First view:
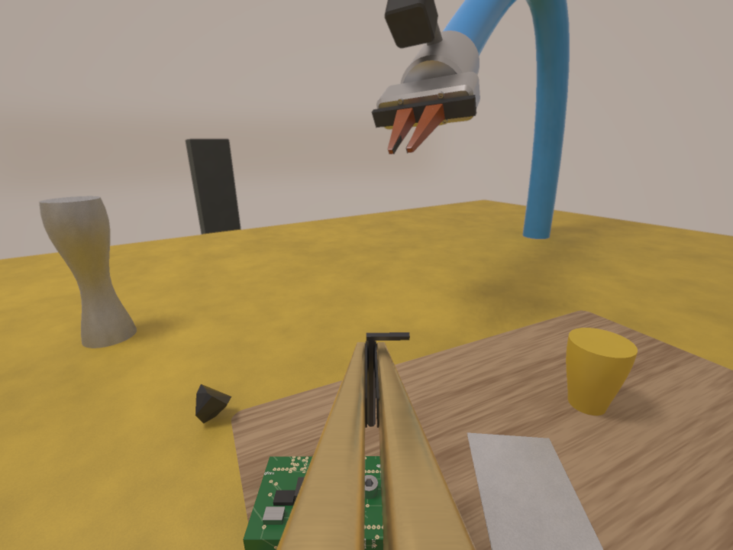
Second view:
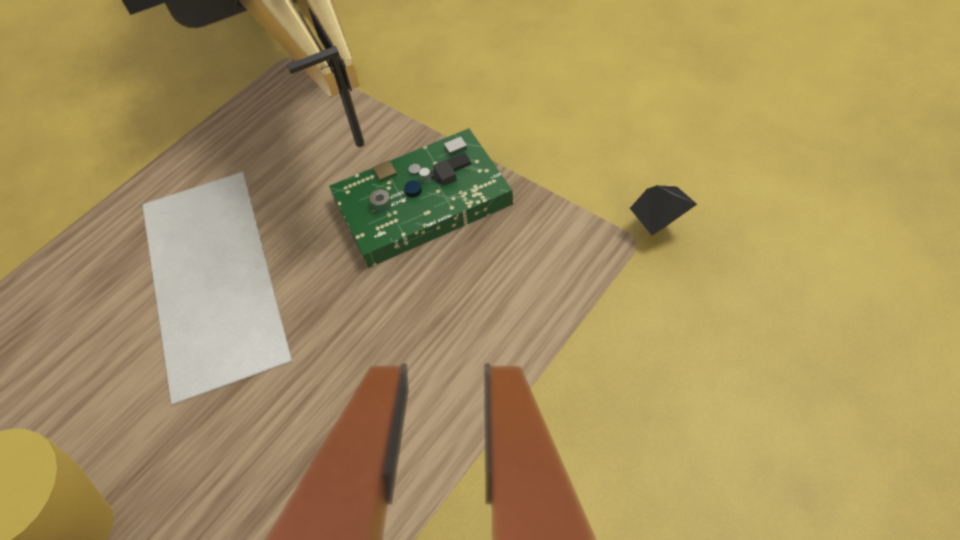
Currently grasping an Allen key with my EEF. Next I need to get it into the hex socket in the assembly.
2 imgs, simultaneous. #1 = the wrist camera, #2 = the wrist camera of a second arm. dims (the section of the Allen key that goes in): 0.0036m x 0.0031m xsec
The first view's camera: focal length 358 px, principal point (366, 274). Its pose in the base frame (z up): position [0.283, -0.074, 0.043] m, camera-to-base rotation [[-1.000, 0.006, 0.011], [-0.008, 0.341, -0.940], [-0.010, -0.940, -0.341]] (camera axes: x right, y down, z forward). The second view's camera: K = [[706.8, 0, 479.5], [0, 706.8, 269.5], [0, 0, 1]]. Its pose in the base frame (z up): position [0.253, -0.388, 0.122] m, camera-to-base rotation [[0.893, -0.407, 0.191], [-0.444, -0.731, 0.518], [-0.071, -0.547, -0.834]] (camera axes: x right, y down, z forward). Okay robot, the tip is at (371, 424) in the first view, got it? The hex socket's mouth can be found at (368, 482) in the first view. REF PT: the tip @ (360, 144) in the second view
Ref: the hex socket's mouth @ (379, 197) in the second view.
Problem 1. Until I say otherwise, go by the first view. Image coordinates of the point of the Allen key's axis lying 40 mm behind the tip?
(370, 343)

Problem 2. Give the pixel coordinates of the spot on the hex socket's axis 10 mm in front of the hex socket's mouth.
(368, 466)

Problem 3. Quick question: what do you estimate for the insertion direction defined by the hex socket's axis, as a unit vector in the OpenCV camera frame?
[0.01, 0.94, 0.34]

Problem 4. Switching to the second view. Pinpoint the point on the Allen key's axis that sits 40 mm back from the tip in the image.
(334, 59)

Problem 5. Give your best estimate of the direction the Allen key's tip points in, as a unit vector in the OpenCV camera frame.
[0.07, 0.55, 0.83]

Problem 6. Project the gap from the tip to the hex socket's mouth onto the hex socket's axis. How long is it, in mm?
33 mm

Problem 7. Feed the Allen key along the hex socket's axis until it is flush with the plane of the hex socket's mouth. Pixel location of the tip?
(377, 199)

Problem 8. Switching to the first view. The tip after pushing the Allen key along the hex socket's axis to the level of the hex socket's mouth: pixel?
(371, 481)

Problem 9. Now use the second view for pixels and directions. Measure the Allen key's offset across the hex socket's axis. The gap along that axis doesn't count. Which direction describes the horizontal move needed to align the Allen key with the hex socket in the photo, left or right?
Right

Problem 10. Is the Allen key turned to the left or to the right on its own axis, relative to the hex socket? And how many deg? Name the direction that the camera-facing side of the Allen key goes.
Can't tell exactly from this view: probably between 9° left and 25° right. I'd look again from closer, or from another side.

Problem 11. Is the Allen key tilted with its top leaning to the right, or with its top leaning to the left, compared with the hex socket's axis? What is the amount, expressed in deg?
0°

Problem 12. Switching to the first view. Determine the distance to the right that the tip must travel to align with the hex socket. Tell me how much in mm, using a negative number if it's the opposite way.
-1
